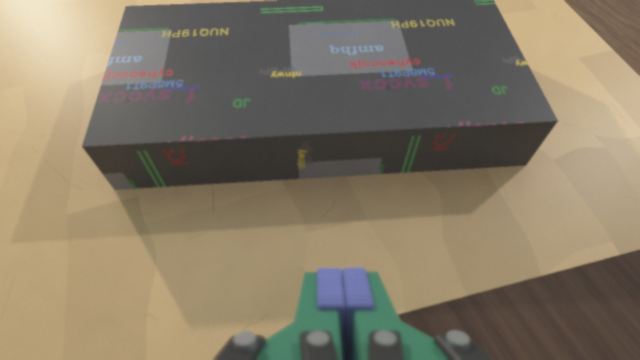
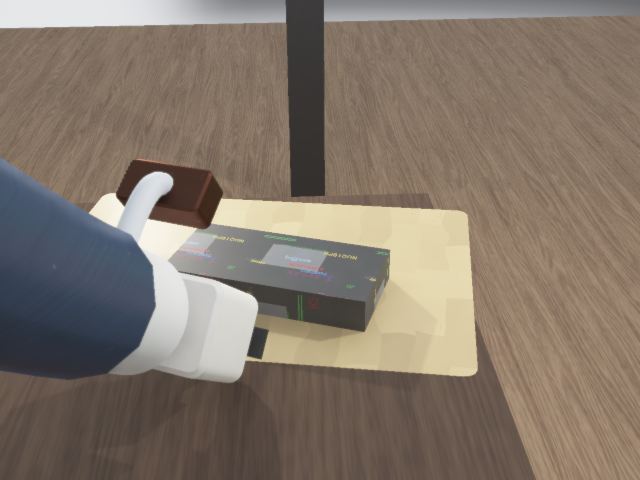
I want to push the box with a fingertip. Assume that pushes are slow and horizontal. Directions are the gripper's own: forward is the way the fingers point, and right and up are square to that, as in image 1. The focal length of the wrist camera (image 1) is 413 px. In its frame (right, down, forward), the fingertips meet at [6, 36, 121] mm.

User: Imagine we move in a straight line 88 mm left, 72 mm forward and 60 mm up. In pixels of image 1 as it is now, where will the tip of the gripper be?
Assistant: [122, 81]

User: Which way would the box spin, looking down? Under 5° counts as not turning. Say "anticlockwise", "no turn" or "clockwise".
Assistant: clockwise
